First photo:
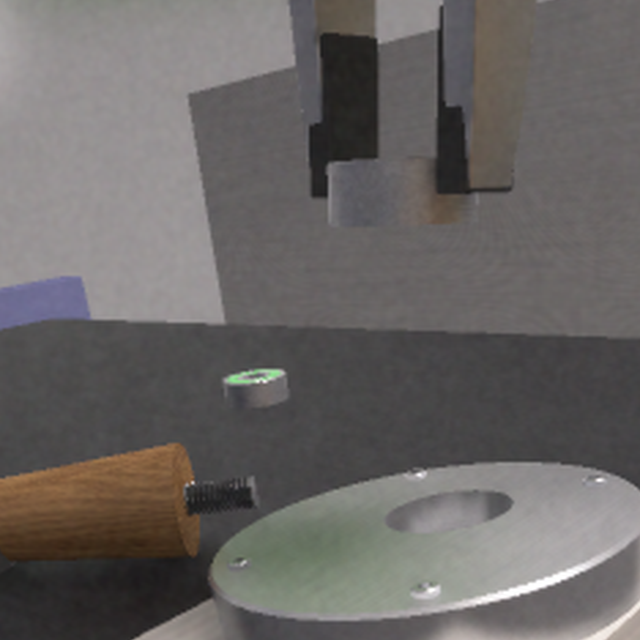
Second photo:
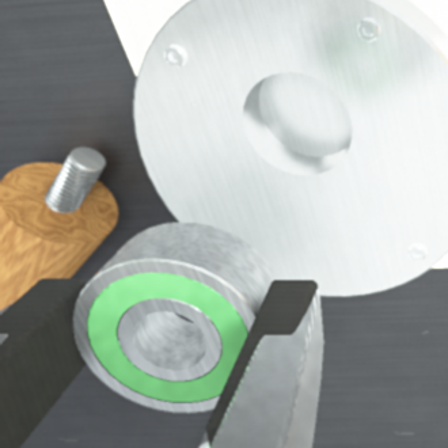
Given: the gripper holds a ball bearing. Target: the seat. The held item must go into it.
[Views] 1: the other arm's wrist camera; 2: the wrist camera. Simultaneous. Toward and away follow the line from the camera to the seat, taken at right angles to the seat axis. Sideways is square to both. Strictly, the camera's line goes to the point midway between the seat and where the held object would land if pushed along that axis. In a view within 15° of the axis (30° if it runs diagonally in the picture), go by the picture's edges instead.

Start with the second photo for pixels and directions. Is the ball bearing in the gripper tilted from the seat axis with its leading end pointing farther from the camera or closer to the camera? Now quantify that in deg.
9° farther
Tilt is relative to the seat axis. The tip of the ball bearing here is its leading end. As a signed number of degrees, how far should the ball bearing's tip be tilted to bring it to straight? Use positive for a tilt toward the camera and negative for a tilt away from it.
+9°
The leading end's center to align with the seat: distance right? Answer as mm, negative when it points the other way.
-5.3
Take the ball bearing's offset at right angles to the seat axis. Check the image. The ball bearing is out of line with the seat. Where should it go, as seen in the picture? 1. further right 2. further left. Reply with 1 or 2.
2
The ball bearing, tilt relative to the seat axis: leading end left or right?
Left
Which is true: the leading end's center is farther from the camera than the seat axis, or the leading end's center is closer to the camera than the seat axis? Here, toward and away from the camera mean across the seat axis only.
Farther
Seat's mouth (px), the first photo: (447, 510)
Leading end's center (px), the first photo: (402, 223)
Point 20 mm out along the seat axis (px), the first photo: (436, 430)
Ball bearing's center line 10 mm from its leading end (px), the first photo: (402, 171)
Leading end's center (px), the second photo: (197, 297)
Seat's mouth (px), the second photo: (297, 126)
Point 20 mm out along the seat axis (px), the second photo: (270, 159)
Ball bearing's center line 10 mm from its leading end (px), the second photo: (174, 333)
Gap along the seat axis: 66.3 mm
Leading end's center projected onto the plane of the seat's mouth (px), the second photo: (309, 140)
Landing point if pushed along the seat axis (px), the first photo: (444, 517)
